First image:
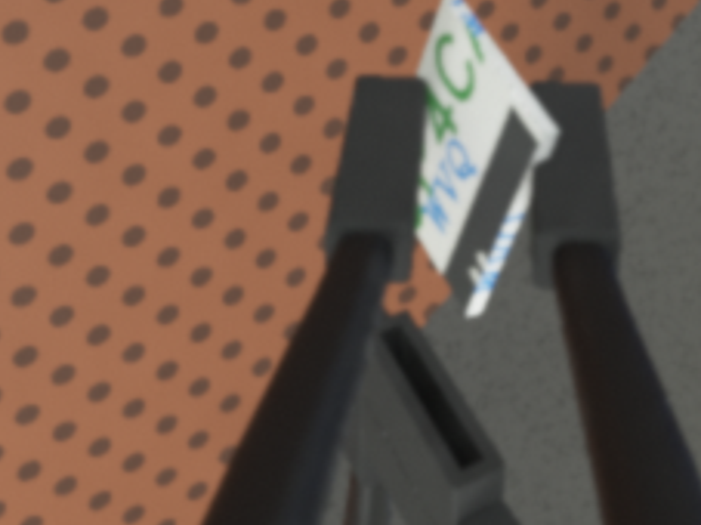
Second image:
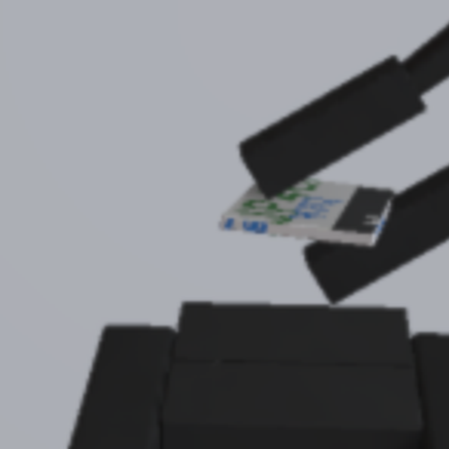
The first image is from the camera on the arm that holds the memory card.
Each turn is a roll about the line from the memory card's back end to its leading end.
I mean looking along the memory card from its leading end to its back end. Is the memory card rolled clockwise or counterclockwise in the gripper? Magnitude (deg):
32° clockwise

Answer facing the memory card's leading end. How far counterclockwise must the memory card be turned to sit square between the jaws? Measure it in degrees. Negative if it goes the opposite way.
32

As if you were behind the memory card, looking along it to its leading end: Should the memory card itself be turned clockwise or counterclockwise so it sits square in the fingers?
Clockwise

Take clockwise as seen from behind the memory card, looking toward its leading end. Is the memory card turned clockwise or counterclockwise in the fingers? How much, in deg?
32° counterclockwise

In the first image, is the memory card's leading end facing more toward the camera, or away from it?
Away

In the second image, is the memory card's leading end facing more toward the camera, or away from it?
Toward
